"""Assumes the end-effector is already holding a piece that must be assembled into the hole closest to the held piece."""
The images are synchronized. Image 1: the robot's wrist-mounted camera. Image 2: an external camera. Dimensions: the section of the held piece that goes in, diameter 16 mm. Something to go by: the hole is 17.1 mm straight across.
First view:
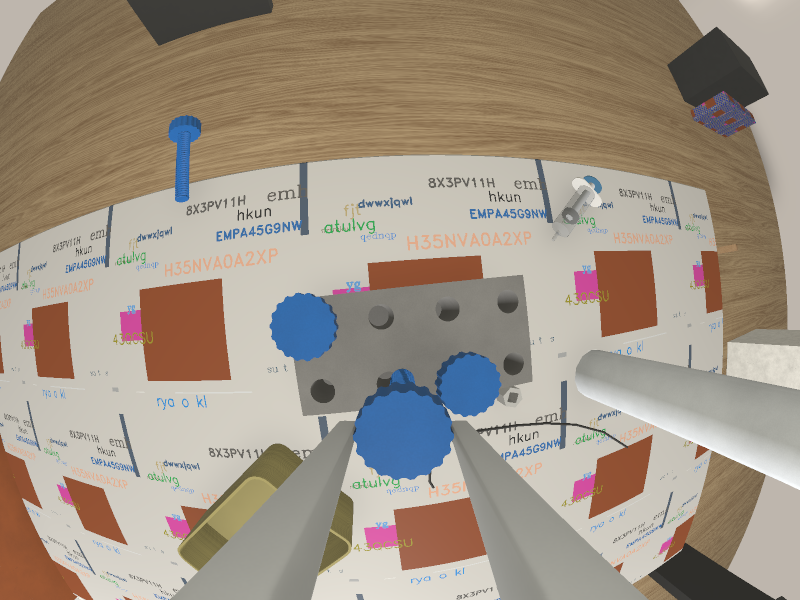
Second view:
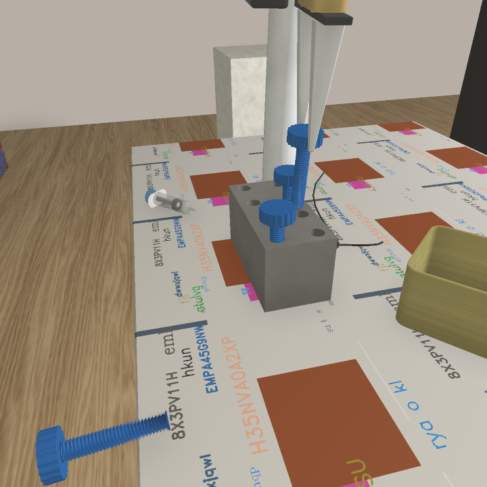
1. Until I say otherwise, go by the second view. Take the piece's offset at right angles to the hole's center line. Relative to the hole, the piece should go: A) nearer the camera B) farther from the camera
A

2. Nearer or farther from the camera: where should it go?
nearer

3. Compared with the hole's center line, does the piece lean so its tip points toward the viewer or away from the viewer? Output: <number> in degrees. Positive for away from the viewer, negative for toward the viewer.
5

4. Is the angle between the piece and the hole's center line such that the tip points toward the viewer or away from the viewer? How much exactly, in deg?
5° away

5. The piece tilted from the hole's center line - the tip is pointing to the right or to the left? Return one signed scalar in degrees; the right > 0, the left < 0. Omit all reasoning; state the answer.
-3

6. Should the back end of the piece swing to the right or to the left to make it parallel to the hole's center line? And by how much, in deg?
3° left

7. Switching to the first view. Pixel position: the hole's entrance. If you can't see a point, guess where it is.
(389, 383)

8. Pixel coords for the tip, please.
(402, 379)

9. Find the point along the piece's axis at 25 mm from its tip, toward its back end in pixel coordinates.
(402, 389)

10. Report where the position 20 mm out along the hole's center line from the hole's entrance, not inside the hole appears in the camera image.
(391, 390)

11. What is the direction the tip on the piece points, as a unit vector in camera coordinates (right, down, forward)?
[0.00, 0.00, 1.00]

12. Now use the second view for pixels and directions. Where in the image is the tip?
(296, 206)

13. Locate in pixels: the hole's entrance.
(301, 214)

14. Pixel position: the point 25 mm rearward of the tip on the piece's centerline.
(299, 187)

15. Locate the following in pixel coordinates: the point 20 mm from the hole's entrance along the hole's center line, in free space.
(302, 198)

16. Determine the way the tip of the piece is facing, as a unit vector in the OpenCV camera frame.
[-0.02, 0.80, 0.60]

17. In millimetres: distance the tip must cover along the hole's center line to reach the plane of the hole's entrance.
6.5 mm

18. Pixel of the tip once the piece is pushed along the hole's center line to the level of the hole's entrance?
(296, 211)

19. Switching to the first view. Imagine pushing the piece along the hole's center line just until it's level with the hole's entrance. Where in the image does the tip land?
(401, 377)

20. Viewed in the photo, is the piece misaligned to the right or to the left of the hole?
Right

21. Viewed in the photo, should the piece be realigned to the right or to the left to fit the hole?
Left
